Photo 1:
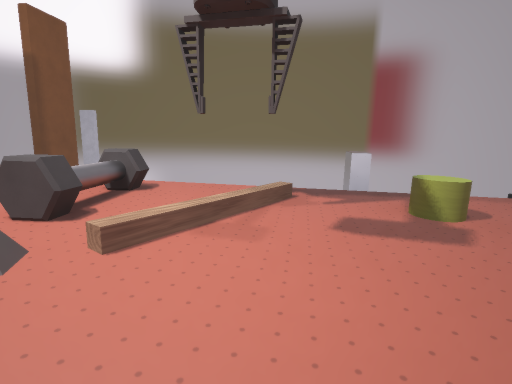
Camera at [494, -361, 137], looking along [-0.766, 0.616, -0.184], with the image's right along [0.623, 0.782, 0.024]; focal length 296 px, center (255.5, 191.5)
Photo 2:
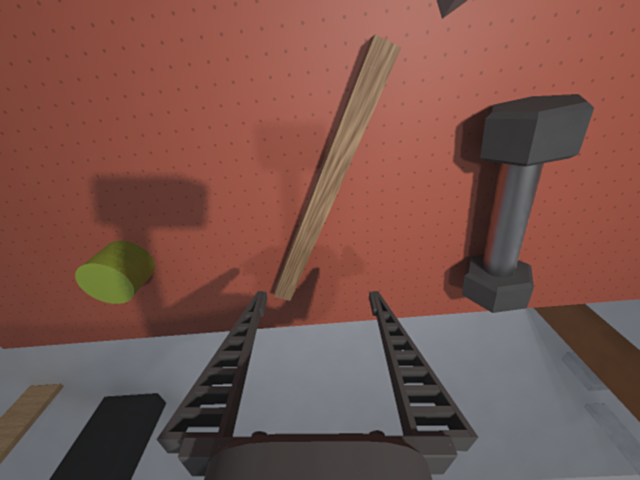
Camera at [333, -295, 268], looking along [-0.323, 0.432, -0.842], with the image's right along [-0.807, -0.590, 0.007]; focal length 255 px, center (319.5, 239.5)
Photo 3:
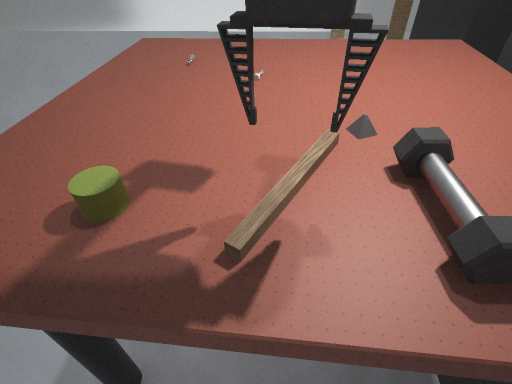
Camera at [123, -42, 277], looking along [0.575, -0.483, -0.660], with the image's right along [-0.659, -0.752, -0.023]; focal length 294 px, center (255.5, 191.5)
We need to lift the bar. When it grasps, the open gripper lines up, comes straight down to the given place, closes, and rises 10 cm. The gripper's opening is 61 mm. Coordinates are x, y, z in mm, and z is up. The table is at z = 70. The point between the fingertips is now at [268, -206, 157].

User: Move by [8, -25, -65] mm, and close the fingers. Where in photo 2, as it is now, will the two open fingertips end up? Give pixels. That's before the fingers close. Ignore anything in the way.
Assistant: [288, 209] and [368, 209]

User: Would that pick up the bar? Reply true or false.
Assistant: false
